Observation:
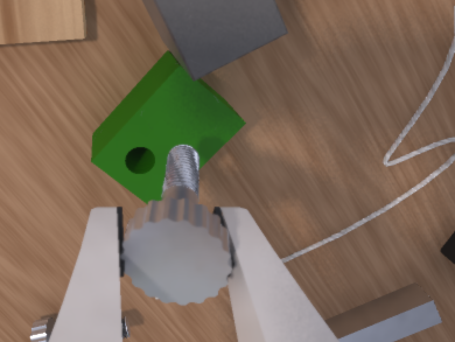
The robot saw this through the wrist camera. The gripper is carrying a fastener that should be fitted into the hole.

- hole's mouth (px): [140, 160]
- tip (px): [183, 157]
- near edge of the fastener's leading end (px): [179, 144]
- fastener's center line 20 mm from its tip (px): [180, 194]
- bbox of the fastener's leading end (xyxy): [168, 144, 199, 170]
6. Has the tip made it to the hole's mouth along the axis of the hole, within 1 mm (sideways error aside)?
no
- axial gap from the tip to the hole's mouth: 2.6 cm
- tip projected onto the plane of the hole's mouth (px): [170, 127]
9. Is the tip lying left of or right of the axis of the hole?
right
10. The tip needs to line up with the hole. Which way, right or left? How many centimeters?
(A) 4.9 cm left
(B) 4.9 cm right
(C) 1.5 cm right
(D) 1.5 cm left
D
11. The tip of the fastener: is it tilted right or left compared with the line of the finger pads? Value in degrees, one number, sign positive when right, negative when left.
12
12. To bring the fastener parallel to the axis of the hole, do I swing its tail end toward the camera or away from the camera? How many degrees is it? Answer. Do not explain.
1° toward
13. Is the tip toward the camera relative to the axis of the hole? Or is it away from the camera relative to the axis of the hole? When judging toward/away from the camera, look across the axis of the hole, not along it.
toward
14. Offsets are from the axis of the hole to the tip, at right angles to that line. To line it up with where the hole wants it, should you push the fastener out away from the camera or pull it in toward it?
Push out
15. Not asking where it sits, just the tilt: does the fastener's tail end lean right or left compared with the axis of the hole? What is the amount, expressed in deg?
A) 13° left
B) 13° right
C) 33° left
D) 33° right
A
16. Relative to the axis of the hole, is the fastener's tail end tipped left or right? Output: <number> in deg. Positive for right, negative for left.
-13
